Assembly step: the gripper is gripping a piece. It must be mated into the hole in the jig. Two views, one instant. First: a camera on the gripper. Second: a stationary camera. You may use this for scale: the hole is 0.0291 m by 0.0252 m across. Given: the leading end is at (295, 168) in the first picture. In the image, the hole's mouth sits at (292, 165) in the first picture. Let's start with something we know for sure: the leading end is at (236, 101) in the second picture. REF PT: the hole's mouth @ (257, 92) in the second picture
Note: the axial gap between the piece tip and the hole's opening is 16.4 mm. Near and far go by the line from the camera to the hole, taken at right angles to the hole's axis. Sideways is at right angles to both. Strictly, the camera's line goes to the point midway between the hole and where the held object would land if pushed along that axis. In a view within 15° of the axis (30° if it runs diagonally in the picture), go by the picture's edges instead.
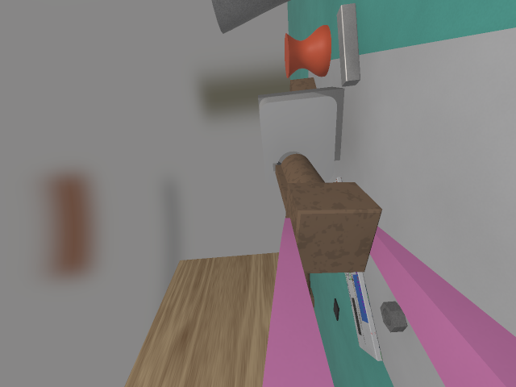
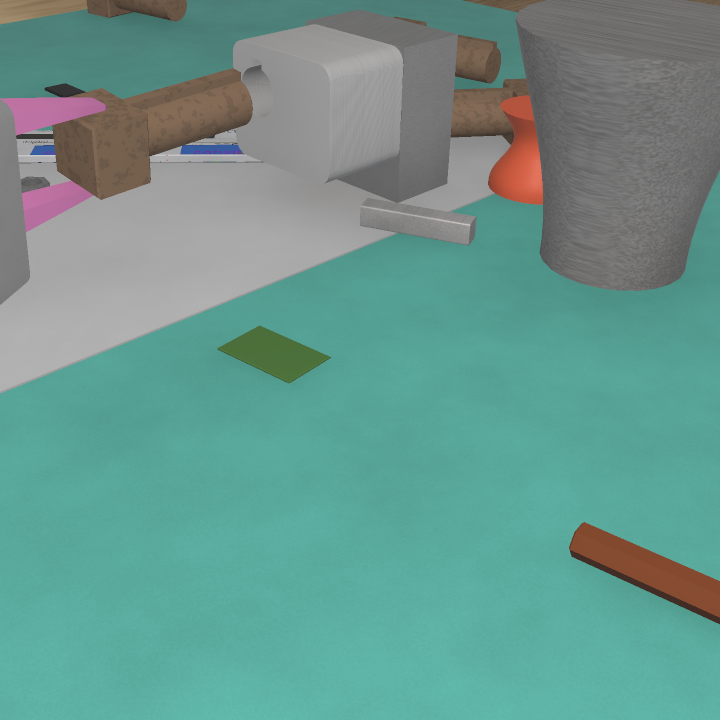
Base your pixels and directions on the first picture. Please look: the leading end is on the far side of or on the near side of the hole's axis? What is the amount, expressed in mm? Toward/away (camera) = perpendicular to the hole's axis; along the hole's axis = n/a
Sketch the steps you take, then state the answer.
The first picture: leading end at (295, 168), hole at (292, 165)
The second picture: leading end at (236, 101), hole at (257, 92)
Let g be the gap along the axis, d the offset away from the first picture's camera, and s the offset to the right in the first picture
s ≈ 1.5 mm
In the first picture it looks 3.2 mm out along the axis: 0.37 g + 0.93 d - 0.01 s = 3.2
In the second picture it looks 11.1 mm out along the axis: 0.79 g + 0.62 d + 0.04 s = 11.1
Solving: g = 16.4 mm, d = -3.1 mm
=> 3.1 mm to the near side
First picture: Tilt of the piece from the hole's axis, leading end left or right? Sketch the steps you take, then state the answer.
Leading end at (295, 168)
50 mm back along its center line: (310, 197)
If it were straight, that would be at (307, 198)
The difference has a component of 2.8 px right
At about 1.7 px/mm, that's 2.8 / 1.7 = 1.6 mm
Its tail end leans asin(1.6 / 50) = 2° that way, so its leading end points left
=> left
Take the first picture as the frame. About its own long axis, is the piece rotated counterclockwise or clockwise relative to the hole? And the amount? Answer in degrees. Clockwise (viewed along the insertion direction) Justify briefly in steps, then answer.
Across its leading end, its midline runs from (277, 168) to (312, 168)
Matched to the hole, that would run from (277, 170) to (313, 166)
So it's rolled about 6° clockwise
=> 6 degrees clockwise
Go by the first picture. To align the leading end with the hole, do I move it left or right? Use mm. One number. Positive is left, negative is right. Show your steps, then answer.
Leading end at (295, 168), hole at (292, 165)
Gap along the axis ≈ 16.4 mm
Pushed straight in, it lands at (292, 161)
Its miss has a component of 1.8 px right
Scale that way ≈ 1.18 px/mm
Offset = 1.8 / 1.18 = 1.5 mm
=> +1.5
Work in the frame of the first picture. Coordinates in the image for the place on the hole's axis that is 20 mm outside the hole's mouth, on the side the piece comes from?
(295, 174)
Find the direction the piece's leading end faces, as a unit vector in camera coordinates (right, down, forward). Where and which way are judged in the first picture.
[-0.03, -0.45, 0.89]
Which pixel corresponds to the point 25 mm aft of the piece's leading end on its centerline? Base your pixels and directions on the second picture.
(196, 113)
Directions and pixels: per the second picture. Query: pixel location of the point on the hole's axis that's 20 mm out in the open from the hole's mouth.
(226, 100)
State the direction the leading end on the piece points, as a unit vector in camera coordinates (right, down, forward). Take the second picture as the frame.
[0.70, -0.39, 0.60]
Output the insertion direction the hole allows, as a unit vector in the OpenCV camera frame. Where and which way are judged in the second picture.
[0.70, -0.36, 0.62]
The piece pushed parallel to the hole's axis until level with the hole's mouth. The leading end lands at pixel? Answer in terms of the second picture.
(261, 94)
